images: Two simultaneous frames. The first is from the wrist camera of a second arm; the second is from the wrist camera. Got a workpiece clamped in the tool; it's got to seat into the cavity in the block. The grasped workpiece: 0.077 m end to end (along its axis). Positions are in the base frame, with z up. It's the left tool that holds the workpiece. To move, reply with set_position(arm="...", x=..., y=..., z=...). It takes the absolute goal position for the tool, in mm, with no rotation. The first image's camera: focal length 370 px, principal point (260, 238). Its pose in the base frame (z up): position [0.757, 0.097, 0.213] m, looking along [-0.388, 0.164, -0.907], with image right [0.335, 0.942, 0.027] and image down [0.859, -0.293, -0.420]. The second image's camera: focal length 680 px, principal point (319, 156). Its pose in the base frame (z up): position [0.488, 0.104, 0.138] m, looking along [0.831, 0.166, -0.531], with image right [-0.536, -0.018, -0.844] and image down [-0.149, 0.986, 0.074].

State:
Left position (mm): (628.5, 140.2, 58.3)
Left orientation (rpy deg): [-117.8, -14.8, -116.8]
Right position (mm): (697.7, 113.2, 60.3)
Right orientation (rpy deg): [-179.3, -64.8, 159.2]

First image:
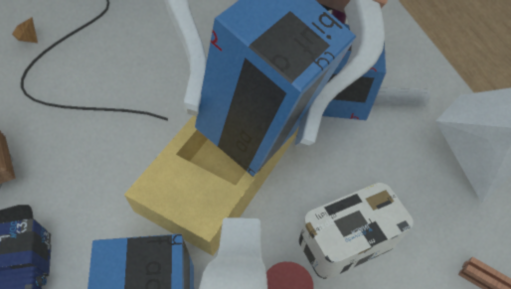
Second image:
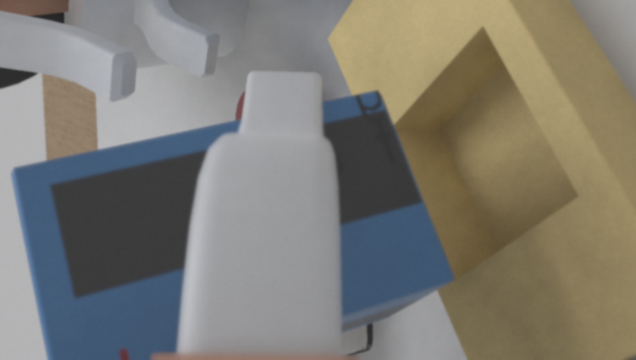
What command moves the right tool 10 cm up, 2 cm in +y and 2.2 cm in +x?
set_position(arm="right", x=719.7, y=133.2, z=160.3)

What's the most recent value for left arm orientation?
[-117.8, -14.8, -116.8]

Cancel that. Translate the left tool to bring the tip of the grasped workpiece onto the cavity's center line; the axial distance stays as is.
set_position(arm="left", x=620.6, y=127.6, z=58.3)
